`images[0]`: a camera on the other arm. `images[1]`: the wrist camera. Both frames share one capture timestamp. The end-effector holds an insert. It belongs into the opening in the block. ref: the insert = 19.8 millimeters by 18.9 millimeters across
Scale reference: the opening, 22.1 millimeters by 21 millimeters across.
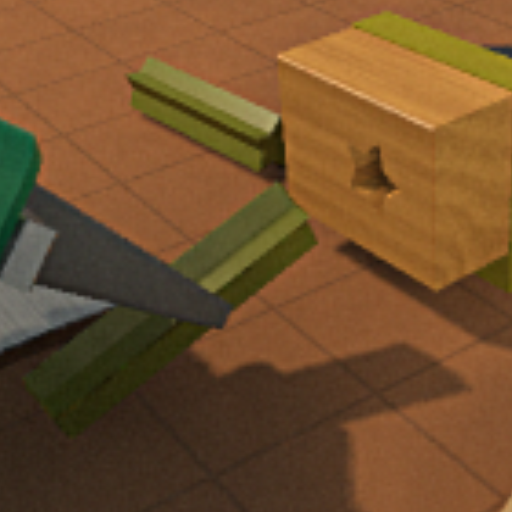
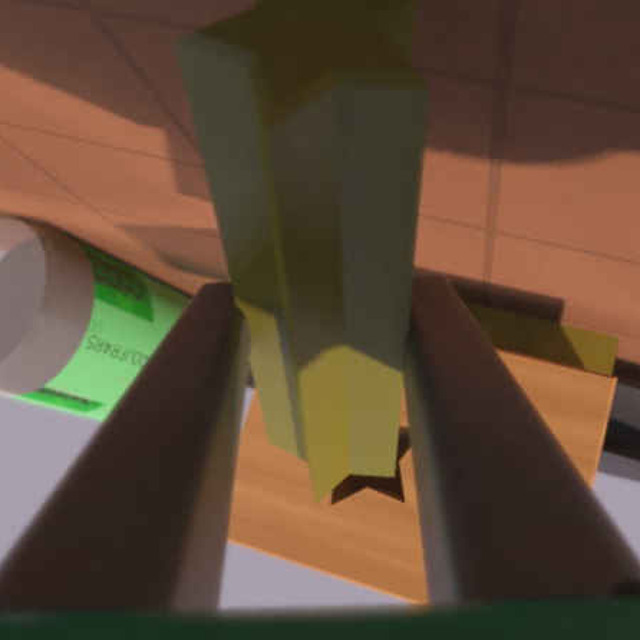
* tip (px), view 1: (295, 209)
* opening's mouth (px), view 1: (371, 177)
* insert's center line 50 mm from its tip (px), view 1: (138, 332)
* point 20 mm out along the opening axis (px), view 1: (311, 203)
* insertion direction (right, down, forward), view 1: [0.78, -0.39, 0.49]
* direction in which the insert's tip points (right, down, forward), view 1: [0.76, -0.62, 0.21]
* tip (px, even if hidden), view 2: (337, 442)
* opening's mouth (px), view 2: (365, 451)
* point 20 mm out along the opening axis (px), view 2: (344, 442)
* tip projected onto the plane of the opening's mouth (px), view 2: (365, 453)
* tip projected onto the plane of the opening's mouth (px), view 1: (371, 175)

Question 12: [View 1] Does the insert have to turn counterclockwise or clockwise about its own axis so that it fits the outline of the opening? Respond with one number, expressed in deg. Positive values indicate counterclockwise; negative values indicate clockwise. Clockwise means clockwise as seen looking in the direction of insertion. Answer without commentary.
-20

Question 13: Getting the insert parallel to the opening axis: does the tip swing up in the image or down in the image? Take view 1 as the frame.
down

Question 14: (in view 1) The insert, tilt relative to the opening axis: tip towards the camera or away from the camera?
towards

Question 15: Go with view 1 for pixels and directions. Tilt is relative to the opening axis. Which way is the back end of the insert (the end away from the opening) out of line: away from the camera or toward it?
Away from the camera

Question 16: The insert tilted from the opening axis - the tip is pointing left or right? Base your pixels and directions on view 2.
left

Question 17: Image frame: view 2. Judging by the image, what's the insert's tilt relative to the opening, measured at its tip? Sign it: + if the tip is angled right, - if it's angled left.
-10°
